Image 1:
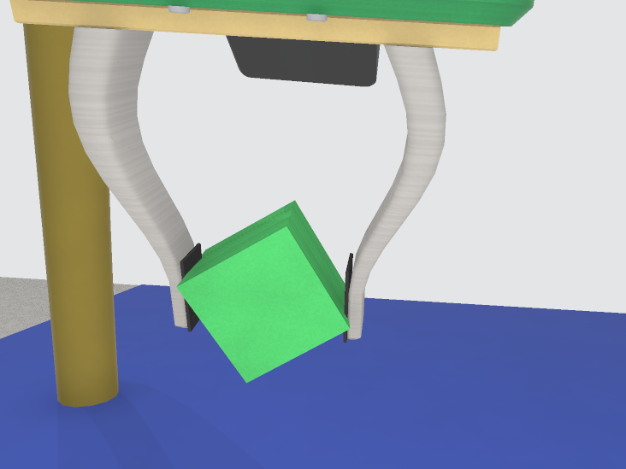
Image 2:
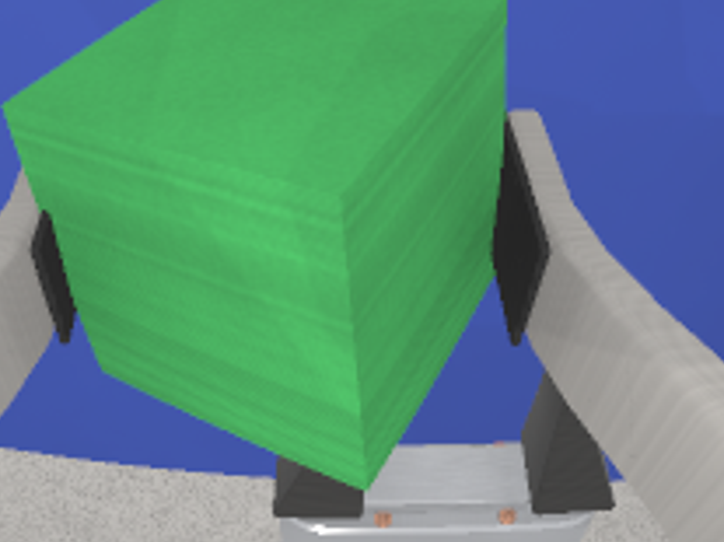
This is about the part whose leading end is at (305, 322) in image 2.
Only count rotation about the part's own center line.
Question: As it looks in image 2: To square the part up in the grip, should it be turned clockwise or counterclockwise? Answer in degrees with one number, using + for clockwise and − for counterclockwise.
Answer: -31
